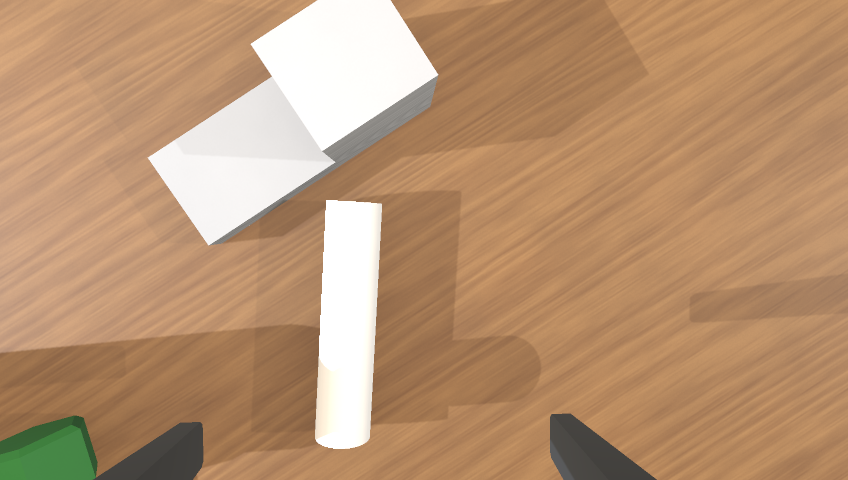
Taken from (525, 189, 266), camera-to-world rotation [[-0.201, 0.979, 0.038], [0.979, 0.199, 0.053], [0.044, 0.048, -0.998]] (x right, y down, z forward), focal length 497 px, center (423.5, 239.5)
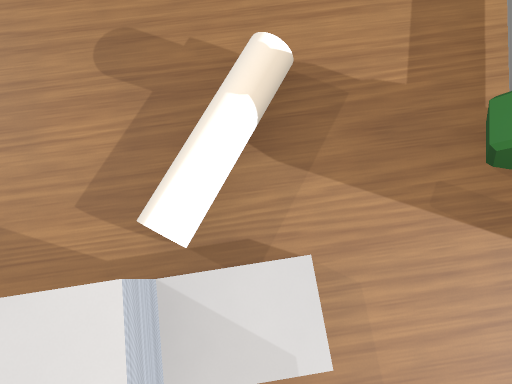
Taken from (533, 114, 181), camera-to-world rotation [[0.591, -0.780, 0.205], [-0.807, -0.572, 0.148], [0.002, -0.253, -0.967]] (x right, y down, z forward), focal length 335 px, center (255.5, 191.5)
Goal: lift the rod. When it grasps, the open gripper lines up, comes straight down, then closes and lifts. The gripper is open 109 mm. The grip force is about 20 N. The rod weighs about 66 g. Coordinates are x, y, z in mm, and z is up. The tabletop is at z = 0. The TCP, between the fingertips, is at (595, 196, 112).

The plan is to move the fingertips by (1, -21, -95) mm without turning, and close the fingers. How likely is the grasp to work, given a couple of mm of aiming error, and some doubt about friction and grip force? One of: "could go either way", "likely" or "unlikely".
could go either way

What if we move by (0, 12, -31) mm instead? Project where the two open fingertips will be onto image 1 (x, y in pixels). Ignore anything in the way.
(269, 410) and (557, 404)

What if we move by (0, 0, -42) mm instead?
(245, 394) and (519, 388)
